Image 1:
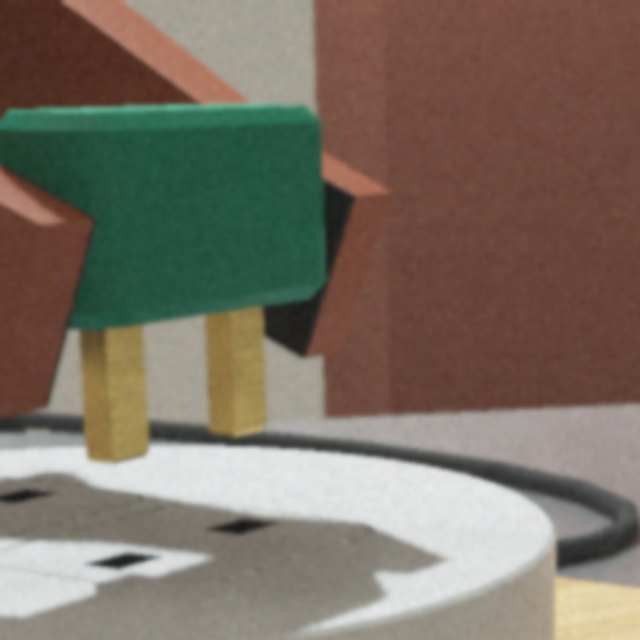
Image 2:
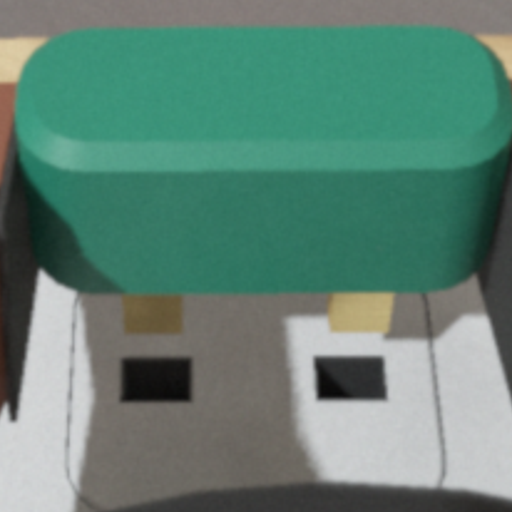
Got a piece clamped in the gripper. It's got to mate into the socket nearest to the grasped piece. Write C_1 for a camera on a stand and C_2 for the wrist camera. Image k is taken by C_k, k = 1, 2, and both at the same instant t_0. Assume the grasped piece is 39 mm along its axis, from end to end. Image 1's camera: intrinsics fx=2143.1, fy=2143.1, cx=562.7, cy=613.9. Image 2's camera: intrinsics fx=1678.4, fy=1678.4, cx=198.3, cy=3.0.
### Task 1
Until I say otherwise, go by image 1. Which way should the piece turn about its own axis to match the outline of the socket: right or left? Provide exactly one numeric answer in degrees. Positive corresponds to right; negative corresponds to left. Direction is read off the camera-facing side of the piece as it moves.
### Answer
0
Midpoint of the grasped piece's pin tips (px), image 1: (180, 445)
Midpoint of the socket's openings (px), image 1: (184, 542)
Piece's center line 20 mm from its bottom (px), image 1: (172, 277)
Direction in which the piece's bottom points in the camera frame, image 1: [0.00, 0.97, 0.25]
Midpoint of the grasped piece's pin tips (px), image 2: (255, 320)
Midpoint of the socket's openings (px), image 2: (253, 378)
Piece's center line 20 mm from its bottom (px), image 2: (259, 210)
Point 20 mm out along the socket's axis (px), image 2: (257, 278)
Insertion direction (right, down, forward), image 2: [0.00, 0.69, 0.73]
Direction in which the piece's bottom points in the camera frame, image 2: [0.00, 0.69, 0.73]
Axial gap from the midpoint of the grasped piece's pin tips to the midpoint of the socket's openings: 11.9 mm
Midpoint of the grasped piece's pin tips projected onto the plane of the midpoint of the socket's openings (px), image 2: (253, 378)
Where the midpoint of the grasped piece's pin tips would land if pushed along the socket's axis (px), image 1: (184, 542)
